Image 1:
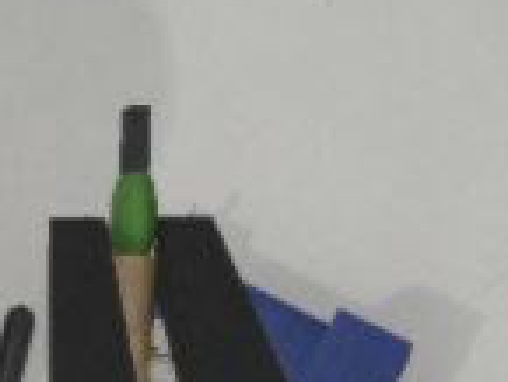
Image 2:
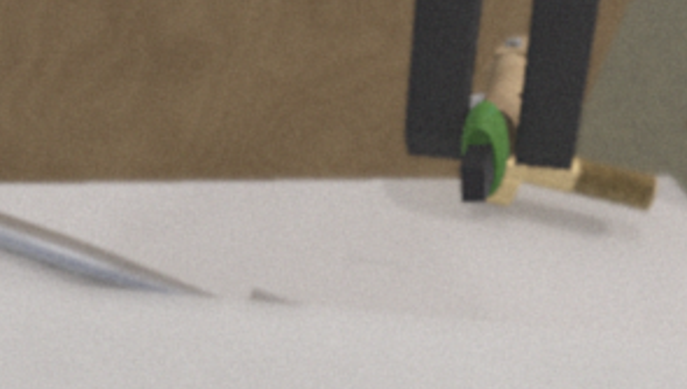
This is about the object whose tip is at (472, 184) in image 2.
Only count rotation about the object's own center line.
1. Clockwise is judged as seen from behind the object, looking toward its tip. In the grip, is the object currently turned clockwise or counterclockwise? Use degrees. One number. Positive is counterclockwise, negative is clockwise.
-9
